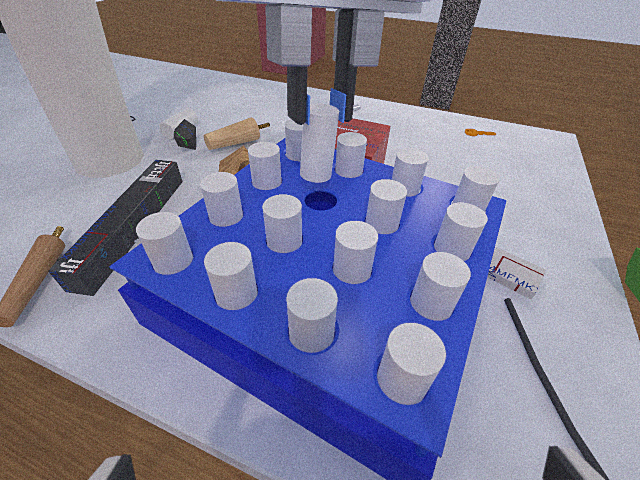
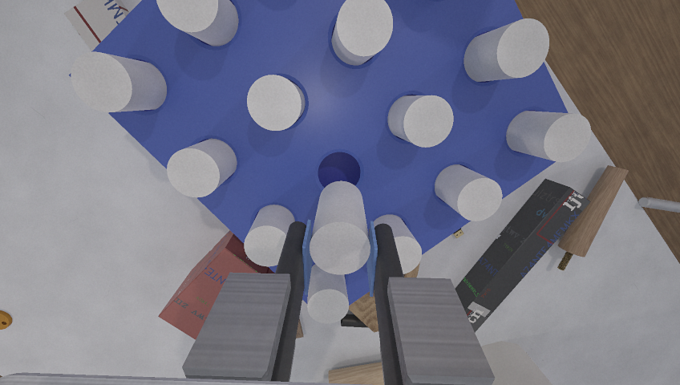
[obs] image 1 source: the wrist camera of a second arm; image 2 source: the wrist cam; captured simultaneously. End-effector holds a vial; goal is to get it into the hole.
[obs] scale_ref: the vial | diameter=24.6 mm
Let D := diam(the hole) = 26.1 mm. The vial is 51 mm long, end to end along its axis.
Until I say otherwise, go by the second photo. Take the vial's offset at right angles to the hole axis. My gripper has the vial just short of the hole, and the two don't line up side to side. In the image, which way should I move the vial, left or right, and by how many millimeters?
Right, 3 mm
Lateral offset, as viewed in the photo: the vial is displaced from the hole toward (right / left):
Left
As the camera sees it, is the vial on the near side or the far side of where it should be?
the far side
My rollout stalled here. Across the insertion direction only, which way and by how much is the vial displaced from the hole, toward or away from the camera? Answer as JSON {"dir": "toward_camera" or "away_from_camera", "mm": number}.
{"dir": "away_from_camera", "mm": 12}
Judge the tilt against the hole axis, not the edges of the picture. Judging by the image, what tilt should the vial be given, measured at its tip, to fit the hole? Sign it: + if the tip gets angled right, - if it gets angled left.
-6°
